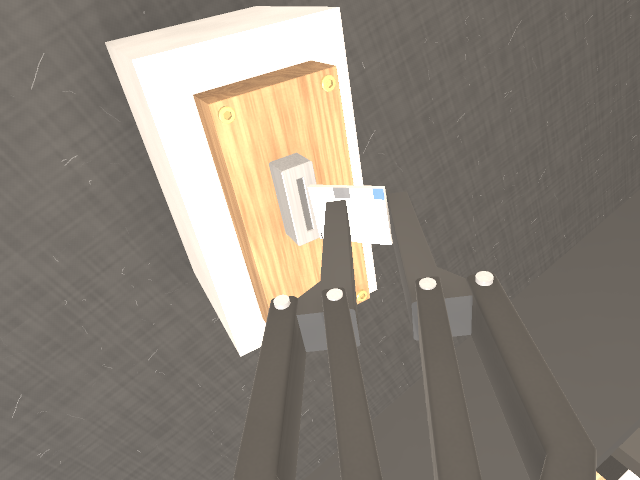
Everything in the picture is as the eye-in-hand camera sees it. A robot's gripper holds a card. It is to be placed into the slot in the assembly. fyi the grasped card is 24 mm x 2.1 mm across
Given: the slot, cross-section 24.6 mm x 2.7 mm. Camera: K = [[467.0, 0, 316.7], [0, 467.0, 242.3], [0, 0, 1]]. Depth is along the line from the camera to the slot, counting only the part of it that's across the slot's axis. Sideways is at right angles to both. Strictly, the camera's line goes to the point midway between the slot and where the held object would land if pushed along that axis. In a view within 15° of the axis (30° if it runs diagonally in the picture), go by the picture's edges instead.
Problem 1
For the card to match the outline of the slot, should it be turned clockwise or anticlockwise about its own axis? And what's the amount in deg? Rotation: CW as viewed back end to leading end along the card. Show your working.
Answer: Across its leading end, its midline runs from (308, 185) to (321, 237)
Matched to the slot, that would run from (308, 185) to (321, 237)
So it's rolled about 0°
Final answer: 0 degrees
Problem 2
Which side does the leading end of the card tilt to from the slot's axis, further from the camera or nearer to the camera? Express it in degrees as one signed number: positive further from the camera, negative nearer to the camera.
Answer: -19
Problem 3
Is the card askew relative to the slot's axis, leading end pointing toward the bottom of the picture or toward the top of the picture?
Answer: down
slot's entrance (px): (305, 205)
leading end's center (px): (314, 212)
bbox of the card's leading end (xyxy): [307, 184, 322, 238]
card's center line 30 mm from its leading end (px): (383, 216)
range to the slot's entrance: 19.7 cm
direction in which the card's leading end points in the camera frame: [-0.86, -0.08, 0.51]
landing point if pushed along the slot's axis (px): (305, 205)
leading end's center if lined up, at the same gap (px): (314, 212)
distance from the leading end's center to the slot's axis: 0.1 mm
